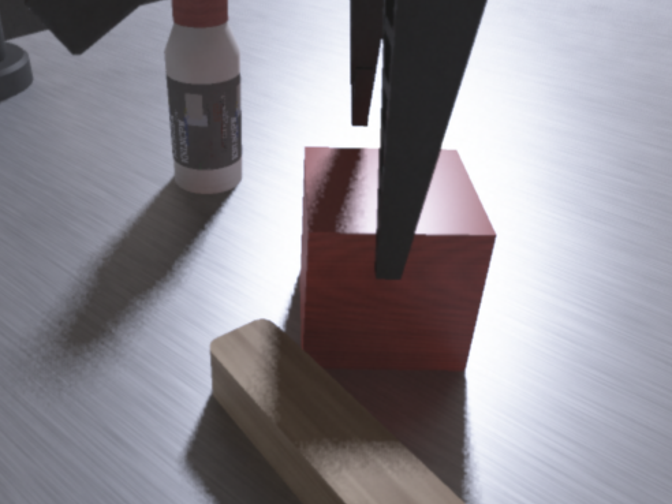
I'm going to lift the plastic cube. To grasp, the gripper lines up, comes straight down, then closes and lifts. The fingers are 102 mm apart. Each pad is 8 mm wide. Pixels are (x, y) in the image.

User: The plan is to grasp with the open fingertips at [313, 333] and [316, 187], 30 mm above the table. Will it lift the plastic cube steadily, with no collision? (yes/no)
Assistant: yes
